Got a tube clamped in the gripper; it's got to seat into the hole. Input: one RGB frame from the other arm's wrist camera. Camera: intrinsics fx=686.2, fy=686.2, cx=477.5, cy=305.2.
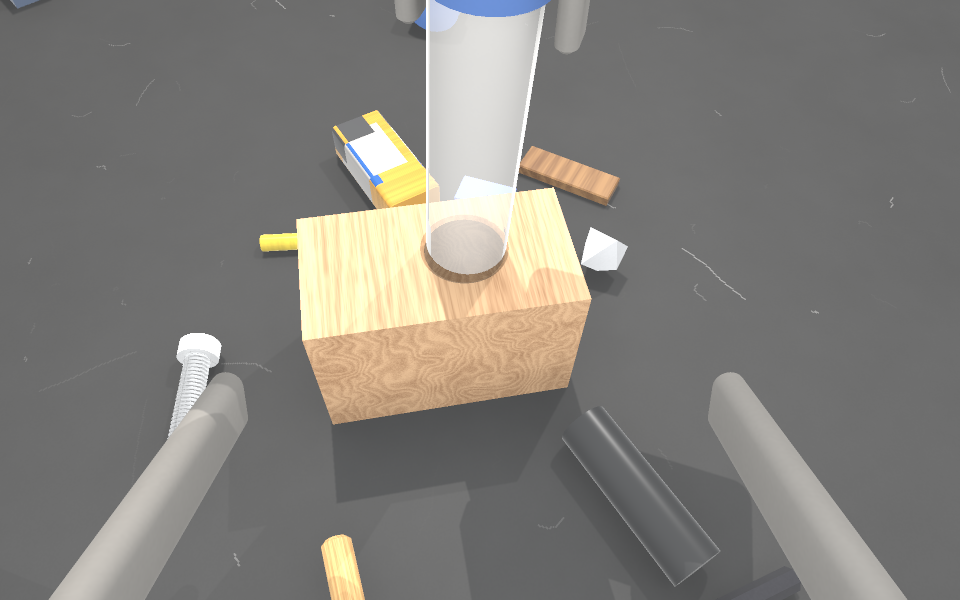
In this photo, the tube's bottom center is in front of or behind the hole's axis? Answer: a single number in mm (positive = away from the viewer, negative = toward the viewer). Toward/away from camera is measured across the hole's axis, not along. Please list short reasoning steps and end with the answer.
Bottom at [466, 243], hole at [464, 247]
Gap along the axis ≈ 3.7 mm
Pushed straight in, it lands at [466, 250]
Its miss has a component of 2.4 px toward the viewer
Scale that way ≈ 2.29 px/mm
Offset = 2.4 / 2.29 = 1.0 mm
=> -1.0
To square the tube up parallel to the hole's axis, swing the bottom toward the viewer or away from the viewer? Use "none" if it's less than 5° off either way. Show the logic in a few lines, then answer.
If it were straight, the tube would be seen about 40° from end-on
It's seen about 38° from end-on
Its tail end leans 40 - 38 = 2° toward the viewer, so its bottom points away from the viewer
=> none
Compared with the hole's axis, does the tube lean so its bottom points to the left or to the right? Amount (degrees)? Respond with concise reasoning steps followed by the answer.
Bottom at [466, 243]
50 mm back along its center line: [475, 130]
If it were straight, that would be at [467, 126]
The difference has a component of 8.0 px to the right
At about 3.66 px/mm, that's 8.0 / 3.66 = 2.2 mm
Its tail end leans asin(2.2 / 50) = 3° that way, so its bottom points to the left
=> Left, 3°
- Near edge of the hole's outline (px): [464, 280]
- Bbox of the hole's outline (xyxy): [423, 217, 504, 280]
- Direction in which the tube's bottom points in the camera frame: [-0.06, 0.54, 0.84]
